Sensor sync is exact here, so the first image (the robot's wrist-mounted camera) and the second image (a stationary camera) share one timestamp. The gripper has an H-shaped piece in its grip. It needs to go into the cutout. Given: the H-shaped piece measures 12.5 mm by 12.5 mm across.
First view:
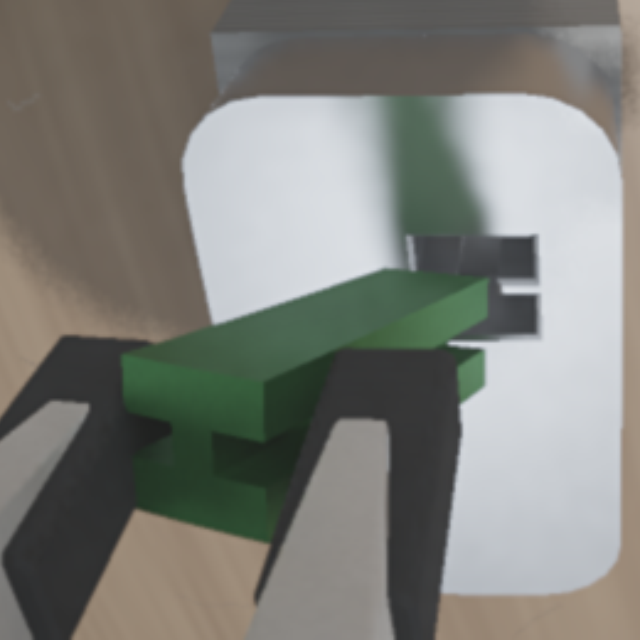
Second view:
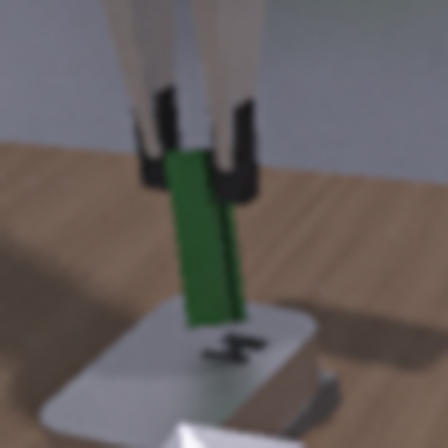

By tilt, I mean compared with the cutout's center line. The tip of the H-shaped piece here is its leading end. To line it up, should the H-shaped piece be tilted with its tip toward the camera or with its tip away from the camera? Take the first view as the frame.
Tilt it 21° with its tip toward the camera.

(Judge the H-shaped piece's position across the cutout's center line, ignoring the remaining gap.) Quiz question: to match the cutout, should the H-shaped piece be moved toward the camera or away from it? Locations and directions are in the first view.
Toward it

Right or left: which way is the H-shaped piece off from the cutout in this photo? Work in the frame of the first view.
It's off to the left.

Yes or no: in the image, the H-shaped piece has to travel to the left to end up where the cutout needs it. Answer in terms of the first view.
No

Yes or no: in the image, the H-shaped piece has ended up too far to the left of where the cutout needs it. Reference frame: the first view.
Yes

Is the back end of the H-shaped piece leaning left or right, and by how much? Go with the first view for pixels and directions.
Left, 19°
